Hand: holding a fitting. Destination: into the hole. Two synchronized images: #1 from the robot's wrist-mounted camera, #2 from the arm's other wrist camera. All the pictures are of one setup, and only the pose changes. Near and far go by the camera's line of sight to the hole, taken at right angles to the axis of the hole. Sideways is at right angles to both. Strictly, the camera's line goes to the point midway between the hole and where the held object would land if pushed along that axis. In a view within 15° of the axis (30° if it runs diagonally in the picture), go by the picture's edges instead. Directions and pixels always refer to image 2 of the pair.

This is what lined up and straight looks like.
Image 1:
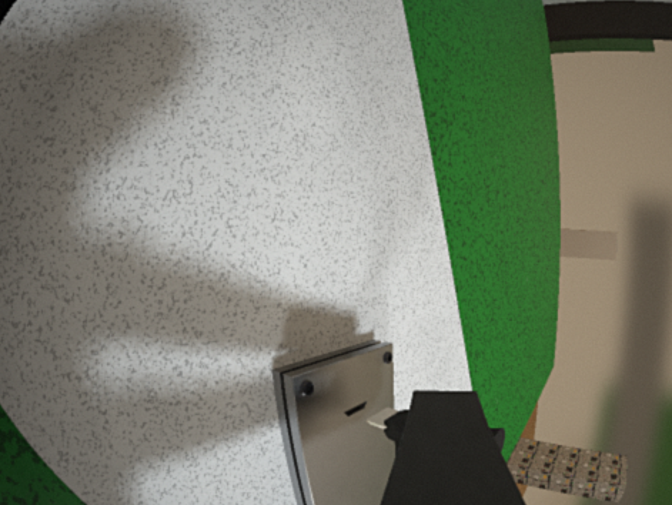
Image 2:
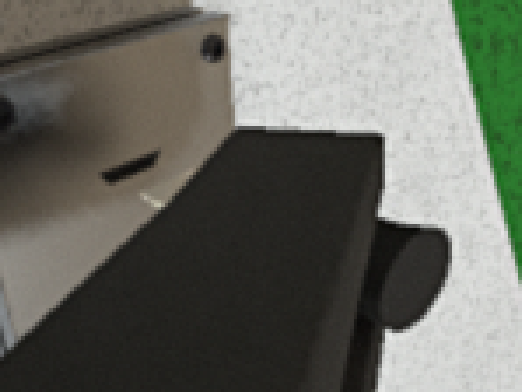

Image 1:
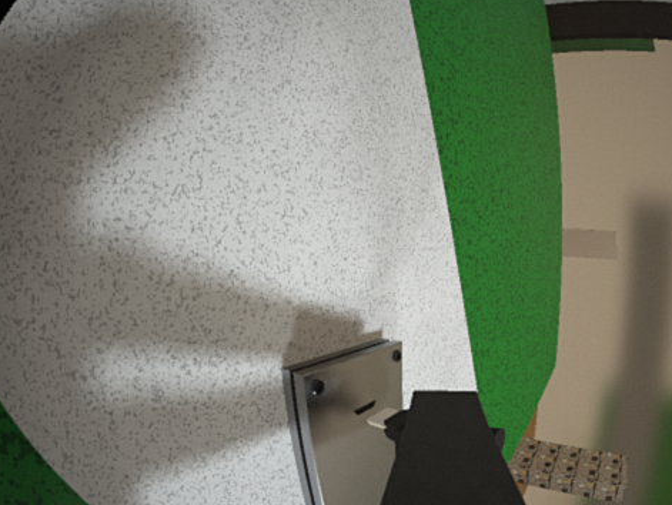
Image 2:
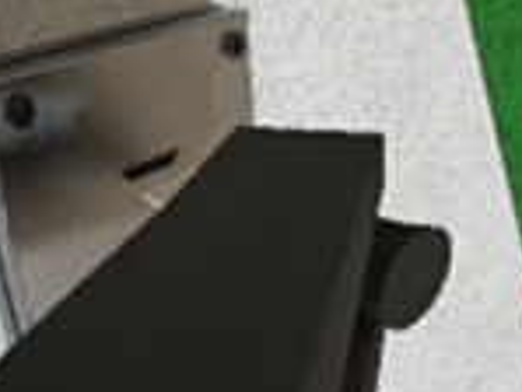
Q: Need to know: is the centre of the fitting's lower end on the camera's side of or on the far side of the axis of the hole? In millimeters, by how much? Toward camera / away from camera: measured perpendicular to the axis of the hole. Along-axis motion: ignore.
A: 1 mm to the camera's side
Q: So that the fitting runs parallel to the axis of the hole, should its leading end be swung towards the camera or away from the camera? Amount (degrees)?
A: 0.1 degrees towards

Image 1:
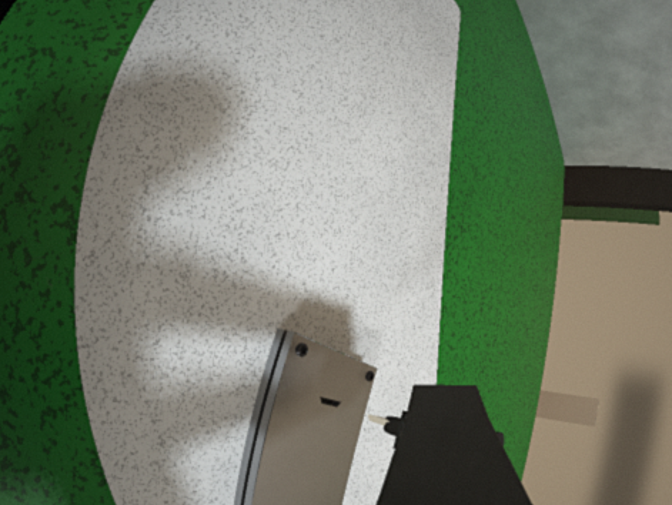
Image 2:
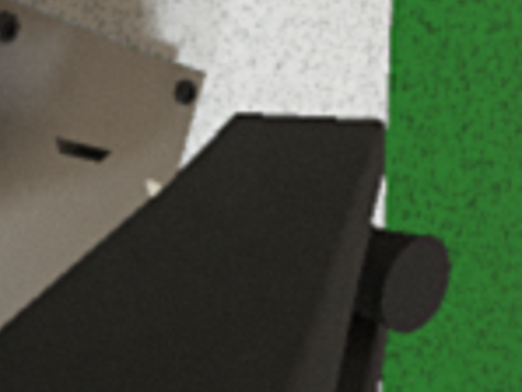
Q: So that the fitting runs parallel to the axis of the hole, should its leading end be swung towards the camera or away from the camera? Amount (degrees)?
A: 0.0 degrees
